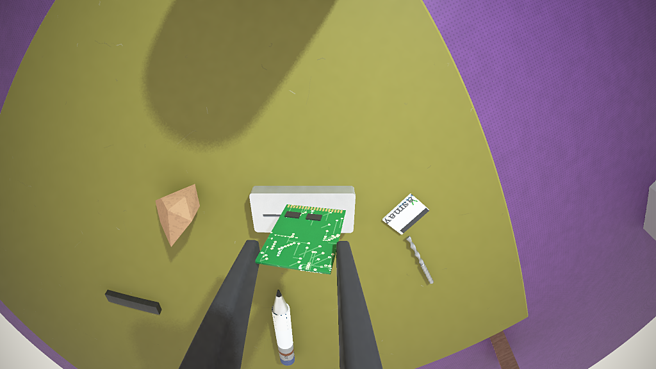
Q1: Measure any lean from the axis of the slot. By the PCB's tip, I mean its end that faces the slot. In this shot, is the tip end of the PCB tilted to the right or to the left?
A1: It's tilted to the right.

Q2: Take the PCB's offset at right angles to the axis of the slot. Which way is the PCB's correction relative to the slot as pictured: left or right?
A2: Left

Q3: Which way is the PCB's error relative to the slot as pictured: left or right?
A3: Right

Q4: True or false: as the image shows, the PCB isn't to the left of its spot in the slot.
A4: True

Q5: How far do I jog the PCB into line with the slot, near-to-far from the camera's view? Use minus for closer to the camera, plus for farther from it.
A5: +21.9 mm
